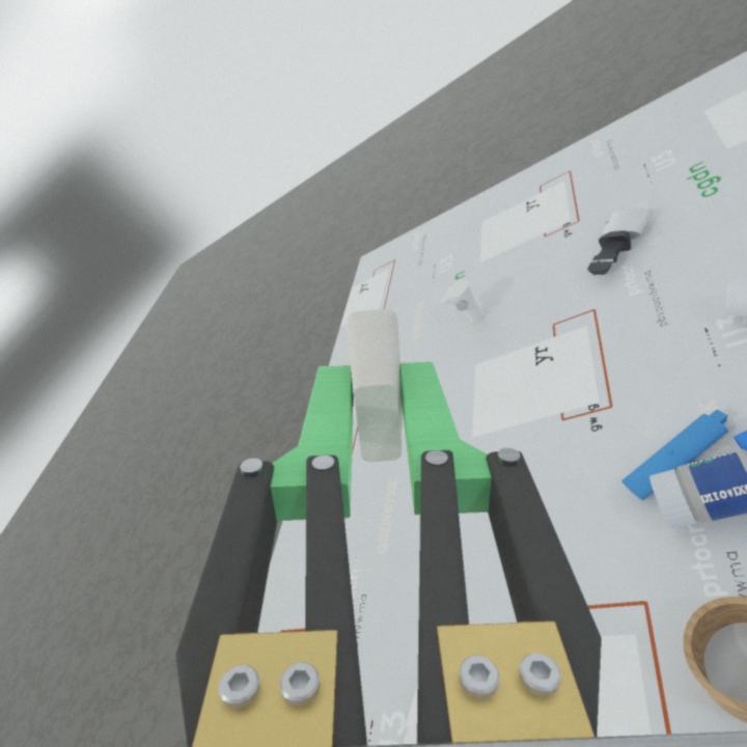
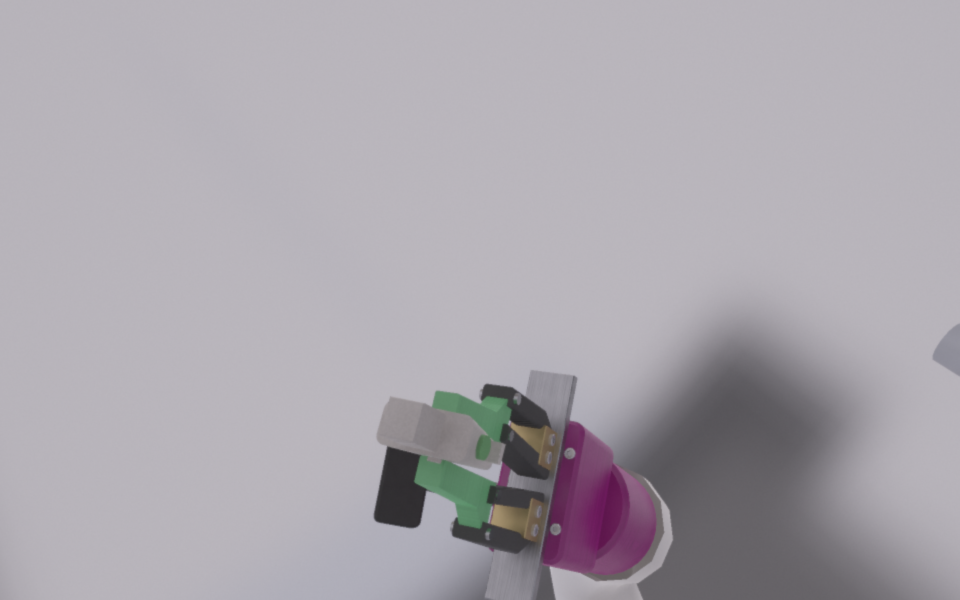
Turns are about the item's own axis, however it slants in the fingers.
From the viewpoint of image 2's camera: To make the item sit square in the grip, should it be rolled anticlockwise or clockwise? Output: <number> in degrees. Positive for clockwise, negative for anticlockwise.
-3

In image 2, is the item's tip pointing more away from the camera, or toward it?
toward
